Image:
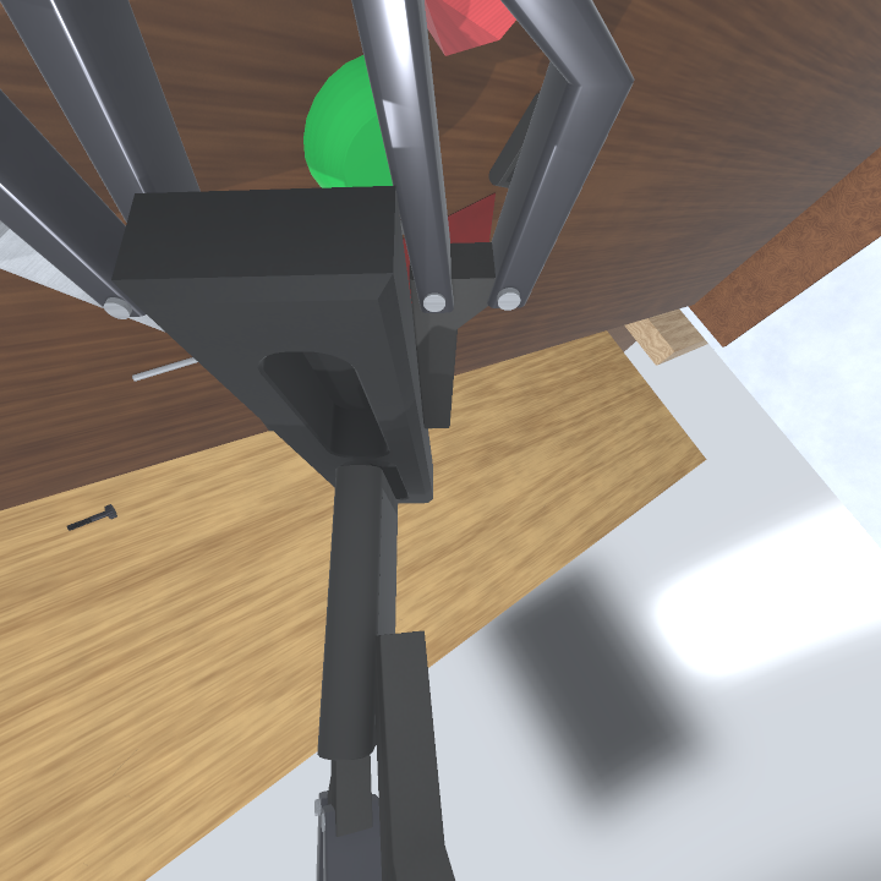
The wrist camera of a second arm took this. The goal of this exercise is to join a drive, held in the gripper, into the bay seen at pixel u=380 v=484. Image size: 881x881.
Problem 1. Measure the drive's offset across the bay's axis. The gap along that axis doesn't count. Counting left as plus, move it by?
-2.8 mm
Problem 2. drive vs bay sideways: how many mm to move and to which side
2.8 mm, right
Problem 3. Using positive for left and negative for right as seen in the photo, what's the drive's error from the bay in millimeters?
+2.8 mm
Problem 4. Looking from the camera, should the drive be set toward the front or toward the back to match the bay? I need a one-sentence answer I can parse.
It should be set toward the back.
